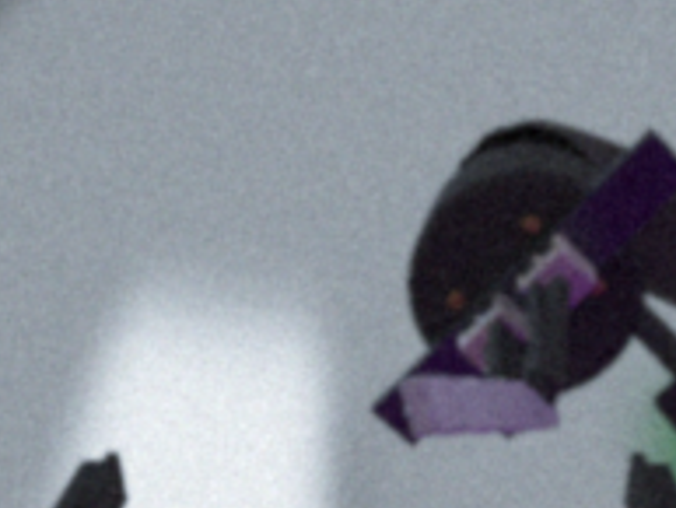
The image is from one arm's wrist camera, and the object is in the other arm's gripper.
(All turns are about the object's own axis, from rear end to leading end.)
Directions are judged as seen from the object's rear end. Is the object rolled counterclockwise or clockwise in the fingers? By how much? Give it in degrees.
22 degrees counterclockwise
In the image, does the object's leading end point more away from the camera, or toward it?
toward
